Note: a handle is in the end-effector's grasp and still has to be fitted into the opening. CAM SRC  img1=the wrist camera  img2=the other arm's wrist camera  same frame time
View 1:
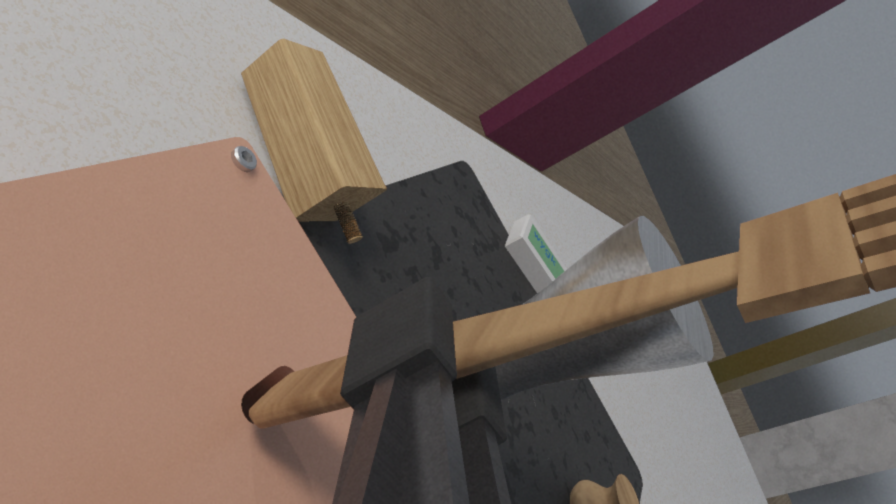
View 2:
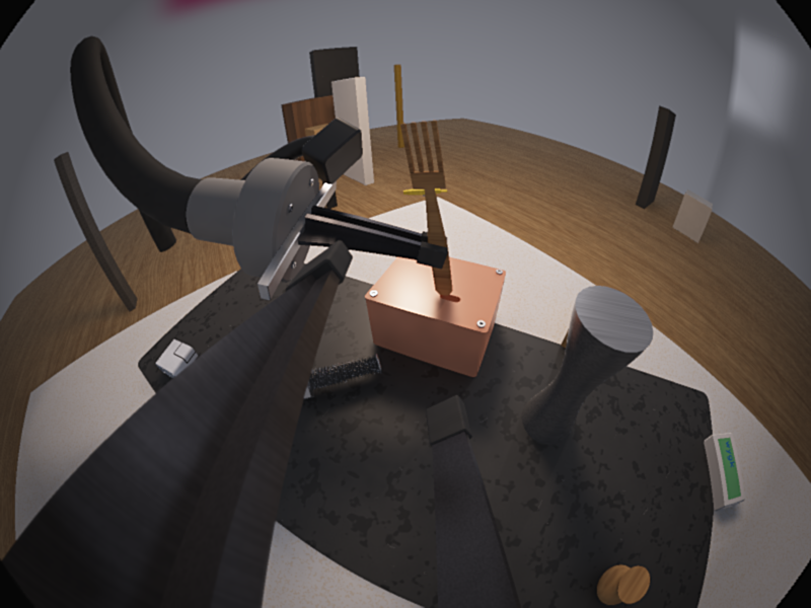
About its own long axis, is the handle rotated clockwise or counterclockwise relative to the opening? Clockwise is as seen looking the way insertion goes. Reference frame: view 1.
Counterclockwise
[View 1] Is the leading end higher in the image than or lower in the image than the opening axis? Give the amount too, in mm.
Lower, 0.9 mm
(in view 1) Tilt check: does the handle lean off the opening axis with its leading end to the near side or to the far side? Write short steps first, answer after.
Leading end at (264,403)
50 mm back along its center line: (501,336)
If it were straight, that would be at (501,290)
The difference has a component of 15.8 px to the near side
At about 3.2 px/mm, that's 15.8 / 3.2 = 4.9 mm
Its back end leans asin(4.9 / 50) = 6° that way, so its leading end points to the far side
=> Far side
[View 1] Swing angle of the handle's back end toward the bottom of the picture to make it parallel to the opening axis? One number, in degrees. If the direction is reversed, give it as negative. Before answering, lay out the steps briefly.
Leading end at (264,403)
50 mm back along its center line: (501,336)
If it were straight, that would be at (501,290)
The difference has a component of 40.1 px toward the bottom of the picture
At about 7.54 px/mm, that's 40.1 / 7.54 = 5.3 mm
Its back end leans asin(5.3 / 50) = 6° that way, so its leading end points toward the top of the picture
=> -6
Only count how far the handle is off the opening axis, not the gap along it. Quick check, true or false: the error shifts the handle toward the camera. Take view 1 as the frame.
True
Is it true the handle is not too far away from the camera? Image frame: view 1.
Yes
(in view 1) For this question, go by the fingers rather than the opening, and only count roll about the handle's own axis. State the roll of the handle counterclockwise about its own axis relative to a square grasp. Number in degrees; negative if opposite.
-12
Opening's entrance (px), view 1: (272,394)
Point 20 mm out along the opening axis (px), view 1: (350,356)
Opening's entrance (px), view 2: (450,297)
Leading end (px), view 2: (444,294)
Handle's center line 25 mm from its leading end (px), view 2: (440,266)
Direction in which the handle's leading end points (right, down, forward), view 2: [0.18, 0.70, 0.69]
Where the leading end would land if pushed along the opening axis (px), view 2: (444,296)
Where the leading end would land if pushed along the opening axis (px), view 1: (257,406)
